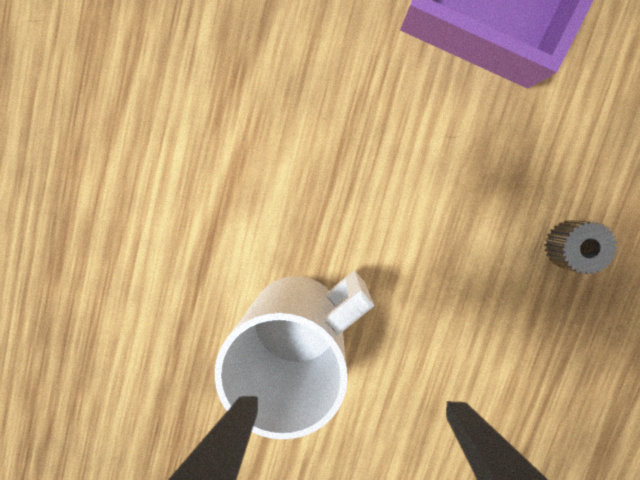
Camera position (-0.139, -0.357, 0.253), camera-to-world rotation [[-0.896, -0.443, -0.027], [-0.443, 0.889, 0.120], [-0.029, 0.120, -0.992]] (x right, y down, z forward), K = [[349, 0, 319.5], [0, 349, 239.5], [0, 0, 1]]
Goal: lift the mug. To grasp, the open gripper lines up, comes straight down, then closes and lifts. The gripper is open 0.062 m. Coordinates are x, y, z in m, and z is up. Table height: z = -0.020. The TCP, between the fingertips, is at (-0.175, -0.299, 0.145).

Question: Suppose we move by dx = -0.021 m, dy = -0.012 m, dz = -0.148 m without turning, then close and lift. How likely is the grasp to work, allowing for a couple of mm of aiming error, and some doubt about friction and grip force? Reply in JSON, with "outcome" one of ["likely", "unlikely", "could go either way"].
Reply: {"outcome": "unlikely"}

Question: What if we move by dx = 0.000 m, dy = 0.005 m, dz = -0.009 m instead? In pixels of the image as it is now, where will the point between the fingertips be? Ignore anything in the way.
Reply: (342, 401)

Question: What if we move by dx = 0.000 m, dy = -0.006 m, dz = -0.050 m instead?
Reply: (350, 333)

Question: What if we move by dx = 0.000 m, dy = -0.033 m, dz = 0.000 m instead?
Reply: (399, 318)

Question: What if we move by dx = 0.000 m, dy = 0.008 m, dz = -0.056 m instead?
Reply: (336, 352)

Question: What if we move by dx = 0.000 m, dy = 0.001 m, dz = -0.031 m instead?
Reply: (345, 364)

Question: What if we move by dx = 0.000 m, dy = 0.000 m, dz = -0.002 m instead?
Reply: (351, 403)
